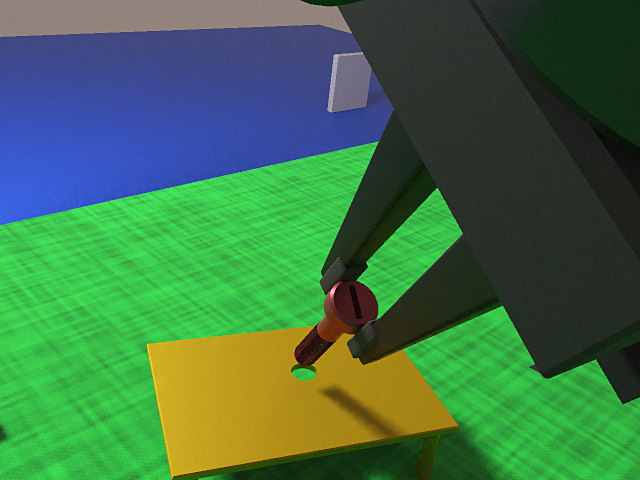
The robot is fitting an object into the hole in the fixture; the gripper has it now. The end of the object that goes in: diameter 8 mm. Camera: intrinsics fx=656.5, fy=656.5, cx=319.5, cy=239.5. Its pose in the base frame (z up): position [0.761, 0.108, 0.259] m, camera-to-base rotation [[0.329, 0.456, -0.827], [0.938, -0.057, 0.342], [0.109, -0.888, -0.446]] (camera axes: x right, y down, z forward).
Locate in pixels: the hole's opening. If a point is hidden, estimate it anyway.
(304, 371)
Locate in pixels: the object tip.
(304, 355)
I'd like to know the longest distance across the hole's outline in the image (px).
27 px
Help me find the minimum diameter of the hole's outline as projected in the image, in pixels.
17 px
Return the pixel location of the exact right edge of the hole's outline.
(317, 373)
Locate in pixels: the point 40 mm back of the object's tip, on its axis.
(354, 303)
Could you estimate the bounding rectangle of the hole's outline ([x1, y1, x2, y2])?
[290, 363, 317, 380]
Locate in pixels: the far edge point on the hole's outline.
(305, 363)
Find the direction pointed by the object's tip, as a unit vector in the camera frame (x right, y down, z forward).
[-0.37, 0.51, 0.78]
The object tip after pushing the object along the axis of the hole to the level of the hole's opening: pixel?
(302, 372)
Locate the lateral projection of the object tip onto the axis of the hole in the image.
(306, 354)
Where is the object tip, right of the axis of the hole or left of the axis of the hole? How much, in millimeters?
Left, 1 mm
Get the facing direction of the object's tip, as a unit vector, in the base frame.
[-0.54, -0.11, -0.84]
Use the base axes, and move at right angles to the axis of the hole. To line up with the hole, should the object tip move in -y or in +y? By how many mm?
+y, 1 mm
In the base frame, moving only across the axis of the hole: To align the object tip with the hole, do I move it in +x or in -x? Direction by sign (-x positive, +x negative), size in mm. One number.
0
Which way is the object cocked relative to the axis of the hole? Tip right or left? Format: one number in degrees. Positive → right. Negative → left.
-18
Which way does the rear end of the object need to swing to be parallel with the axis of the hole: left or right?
Left
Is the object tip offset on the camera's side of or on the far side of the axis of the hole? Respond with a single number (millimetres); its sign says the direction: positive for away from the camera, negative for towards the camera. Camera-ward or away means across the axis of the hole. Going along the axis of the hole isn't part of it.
0
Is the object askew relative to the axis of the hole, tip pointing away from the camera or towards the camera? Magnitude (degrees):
Away, 28 degrees
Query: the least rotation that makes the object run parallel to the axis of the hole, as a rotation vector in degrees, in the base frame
[7, -32, 0]
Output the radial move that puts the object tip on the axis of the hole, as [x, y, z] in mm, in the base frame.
[-0.1, 0.6, 0.0]
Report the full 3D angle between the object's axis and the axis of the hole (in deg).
33 degrees
